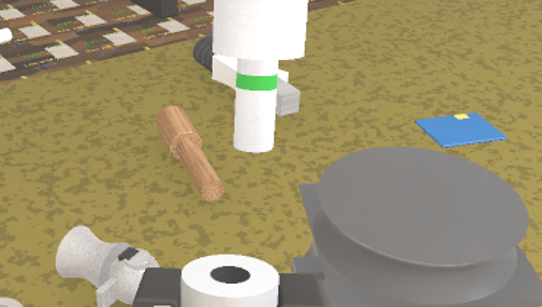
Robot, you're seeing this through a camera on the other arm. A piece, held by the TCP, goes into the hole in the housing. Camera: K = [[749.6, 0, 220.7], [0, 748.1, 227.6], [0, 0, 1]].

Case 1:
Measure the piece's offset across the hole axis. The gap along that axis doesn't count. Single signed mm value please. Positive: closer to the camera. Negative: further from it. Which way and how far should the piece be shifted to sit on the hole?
6.8
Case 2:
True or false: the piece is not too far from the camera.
False
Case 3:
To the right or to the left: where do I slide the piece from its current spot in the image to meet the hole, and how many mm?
To the left, 3.3 mm
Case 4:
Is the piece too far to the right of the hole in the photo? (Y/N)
Y
